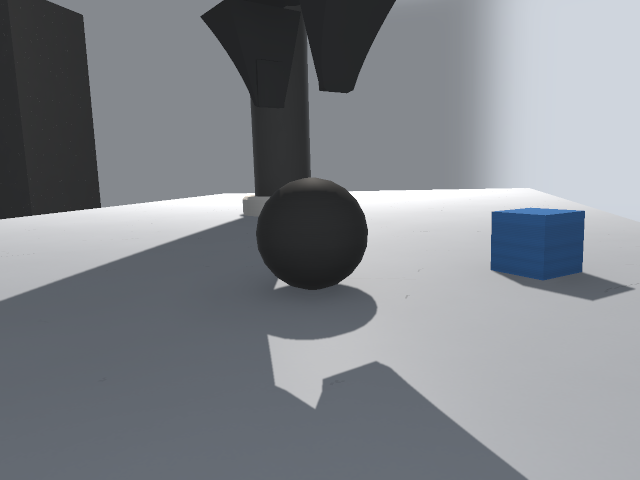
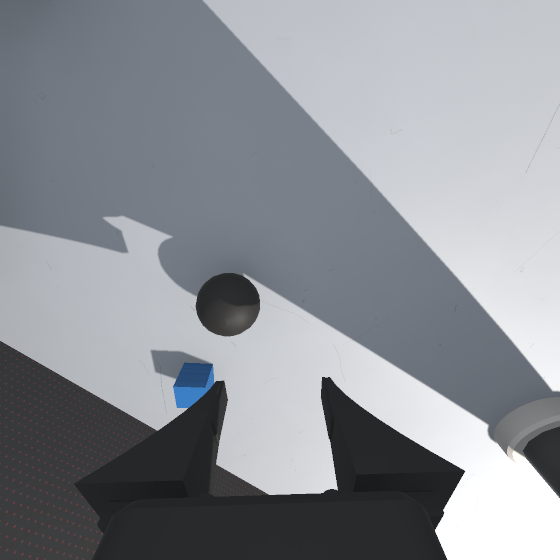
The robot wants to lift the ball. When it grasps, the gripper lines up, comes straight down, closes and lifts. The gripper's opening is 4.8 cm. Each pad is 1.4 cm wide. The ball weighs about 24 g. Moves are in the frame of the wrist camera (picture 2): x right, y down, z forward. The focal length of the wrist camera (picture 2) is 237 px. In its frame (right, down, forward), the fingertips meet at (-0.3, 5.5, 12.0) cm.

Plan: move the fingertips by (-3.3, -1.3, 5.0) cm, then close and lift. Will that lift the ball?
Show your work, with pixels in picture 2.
Open fingertips: (196, 339) and (263, 336)
Their height above the table: 2.5 cm
Way in: clear.
The fingers overlap it by 0.6 cm from their tips.
They only catch its edge, so the first finger pushes it aside.
Answer: No.

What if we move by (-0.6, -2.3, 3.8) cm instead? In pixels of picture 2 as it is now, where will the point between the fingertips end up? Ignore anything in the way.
(266, 327)

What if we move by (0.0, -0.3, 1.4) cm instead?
(274, 371)

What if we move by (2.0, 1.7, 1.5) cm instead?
(310, 405)

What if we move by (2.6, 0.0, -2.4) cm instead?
(337, 415)

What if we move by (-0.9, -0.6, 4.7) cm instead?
(263, 350)

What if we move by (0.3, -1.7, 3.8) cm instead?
(279, 336)

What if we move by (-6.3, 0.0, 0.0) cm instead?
(149, 388)

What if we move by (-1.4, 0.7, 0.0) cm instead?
(245, 402)
